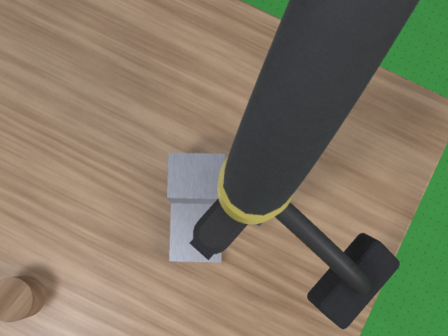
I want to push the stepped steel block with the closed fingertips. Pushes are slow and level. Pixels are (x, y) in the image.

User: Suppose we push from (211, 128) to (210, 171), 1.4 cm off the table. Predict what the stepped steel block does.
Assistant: It slides, and turns clockwise by about 20° (seen from above).
